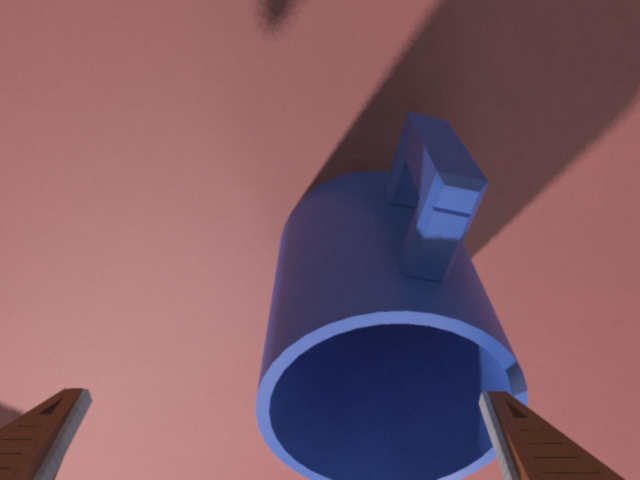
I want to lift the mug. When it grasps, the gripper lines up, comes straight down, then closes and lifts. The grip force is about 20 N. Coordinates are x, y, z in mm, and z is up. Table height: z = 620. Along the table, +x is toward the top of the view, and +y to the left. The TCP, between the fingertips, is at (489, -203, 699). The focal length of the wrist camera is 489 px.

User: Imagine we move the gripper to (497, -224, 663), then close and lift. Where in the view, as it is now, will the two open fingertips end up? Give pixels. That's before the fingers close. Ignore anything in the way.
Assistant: (202, 283) and (524, 285)

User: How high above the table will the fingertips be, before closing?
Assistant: 43 mm

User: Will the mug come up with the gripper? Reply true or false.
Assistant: true

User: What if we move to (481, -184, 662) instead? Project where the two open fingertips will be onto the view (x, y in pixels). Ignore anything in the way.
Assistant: (85, 321) and (385, 323)
